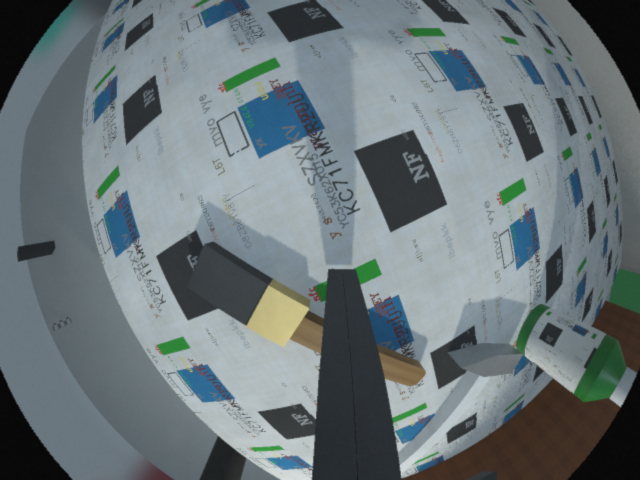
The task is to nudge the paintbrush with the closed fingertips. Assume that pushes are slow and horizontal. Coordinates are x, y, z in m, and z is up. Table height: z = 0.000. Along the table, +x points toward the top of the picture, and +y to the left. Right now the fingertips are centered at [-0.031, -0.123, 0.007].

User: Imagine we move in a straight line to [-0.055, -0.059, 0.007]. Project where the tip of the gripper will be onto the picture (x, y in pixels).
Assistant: [235, 310]

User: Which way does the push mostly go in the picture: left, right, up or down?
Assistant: left

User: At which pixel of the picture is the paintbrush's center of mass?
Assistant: [304, 327]

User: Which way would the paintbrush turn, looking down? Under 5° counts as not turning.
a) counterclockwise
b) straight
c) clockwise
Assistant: a
